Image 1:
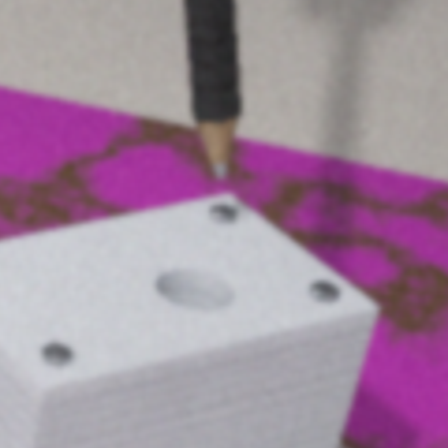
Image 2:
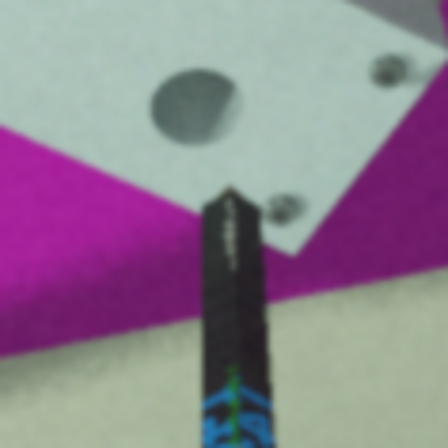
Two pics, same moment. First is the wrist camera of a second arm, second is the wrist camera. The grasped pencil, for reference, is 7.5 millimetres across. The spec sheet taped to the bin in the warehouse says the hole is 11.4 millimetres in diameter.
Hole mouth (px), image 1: (194, 289)
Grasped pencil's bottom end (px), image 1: (221, 176)
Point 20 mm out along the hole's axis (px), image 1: (223, 166)
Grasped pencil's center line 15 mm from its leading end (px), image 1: (214, 76)
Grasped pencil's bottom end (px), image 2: (229, 187)
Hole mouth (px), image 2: (197, 108)
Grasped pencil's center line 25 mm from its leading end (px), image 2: (232, 281)
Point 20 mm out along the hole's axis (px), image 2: (207, 210)
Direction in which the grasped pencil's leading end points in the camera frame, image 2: [-0.01, -0.34, 0.94]
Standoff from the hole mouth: 17 mm
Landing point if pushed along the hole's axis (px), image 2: (219, 102)
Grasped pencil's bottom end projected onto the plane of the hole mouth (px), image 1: (197, 280)
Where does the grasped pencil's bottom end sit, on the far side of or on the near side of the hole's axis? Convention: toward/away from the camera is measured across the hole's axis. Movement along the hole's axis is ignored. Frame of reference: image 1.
Far side
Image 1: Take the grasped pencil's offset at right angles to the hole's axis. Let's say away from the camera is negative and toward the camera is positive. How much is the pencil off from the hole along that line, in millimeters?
-3 mm
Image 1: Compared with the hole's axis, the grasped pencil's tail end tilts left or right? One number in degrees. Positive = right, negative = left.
-15
